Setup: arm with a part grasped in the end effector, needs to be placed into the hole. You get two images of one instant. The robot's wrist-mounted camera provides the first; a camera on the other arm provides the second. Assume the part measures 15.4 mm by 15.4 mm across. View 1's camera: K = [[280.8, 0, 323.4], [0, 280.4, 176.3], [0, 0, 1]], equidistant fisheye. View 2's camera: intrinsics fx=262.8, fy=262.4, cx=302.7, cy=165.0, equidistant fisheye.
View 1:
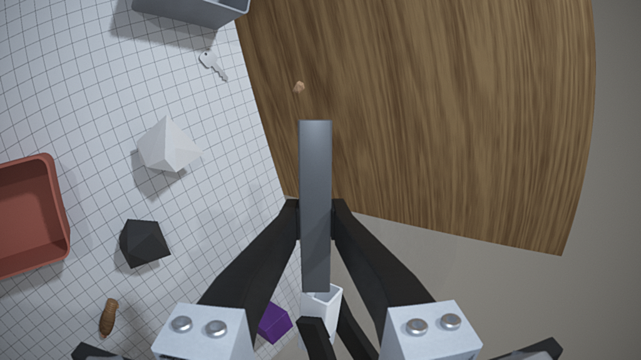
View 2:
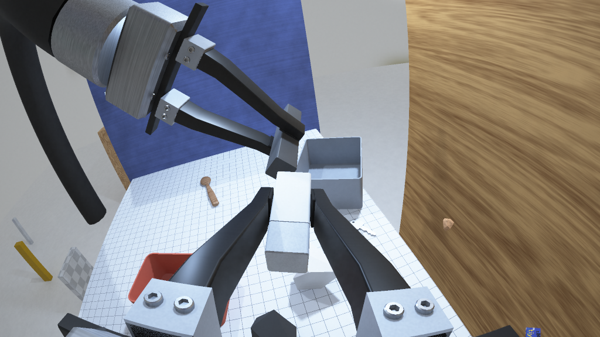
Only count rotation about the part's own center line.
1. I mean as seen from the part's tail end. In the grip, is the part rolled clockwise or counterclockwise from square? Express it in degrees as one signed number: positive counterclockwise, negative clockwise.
0
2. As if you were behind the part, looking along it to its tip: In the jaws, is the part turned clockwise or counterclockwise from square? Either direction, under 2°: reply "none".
none
